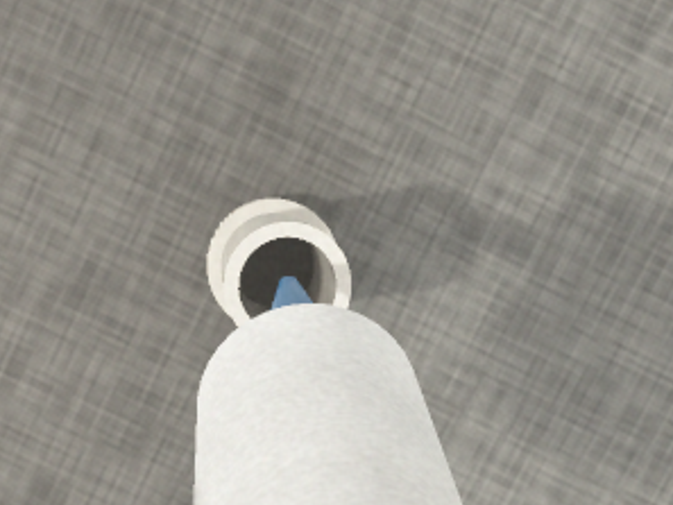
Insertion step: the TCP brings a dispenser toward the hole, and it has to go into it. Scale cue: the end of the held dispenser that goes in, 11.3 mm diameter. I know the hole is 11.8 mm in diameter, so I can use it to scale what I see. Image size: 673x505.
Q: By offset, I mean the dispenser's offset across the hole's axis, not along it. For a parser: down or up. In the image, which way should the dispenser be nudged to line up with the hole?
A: down
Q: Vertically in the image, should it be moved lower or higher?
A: Lower
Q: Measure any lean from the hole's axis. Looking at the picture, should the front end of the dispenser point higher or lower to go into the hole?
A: lower
